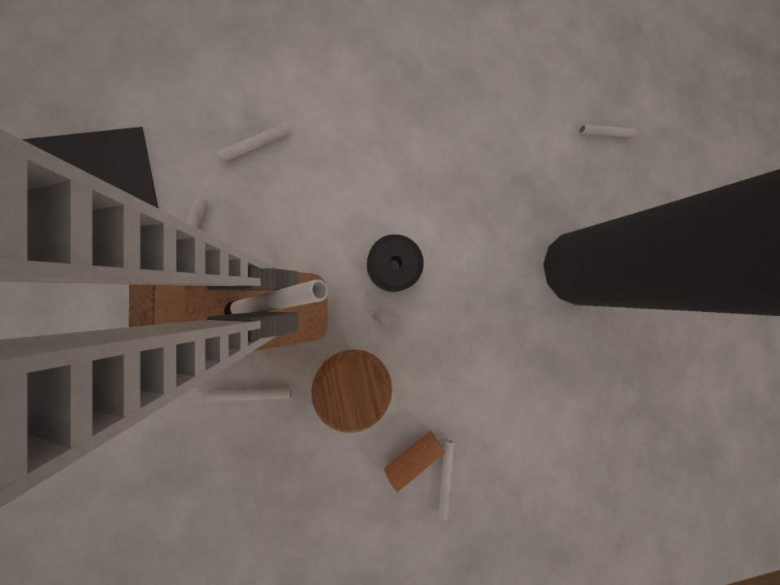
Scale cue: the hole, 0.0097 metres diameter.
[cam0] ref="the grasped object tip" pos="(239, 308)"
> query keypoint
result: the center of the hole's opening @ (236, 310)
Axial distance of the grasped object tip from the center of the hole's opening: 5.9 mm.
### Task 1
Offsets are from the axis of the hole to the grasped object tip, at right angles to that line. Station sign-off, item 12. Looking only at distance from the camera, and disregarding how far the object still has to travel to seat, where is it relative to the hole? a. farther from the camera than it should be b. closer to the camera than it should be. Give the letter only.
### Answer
b
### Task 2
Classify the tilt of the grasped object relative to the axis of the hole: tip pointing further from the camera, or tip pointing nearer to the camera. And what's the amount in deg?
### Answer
0°
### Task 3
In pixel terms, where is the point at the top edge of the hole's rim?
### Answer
(235, 300)
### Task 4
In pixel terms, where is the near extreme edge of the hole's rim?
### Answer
(224, 311)
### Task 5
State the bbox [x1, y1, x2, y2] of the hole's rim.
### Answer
[224, 300, 246, 321]
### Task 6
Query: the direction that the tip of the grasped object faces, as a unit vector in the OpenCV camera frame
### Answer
[-0.82, 0.15, 0.56]
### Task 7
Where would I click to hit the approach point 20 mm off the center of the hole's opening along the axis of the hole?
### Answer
(258, 309)
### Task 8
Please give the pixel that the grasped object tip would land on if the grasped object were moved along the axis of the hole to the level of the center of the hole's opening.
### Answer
(232, 309)
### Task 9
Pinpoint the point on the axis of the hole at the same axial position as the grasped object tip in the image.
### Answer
(242, 310)
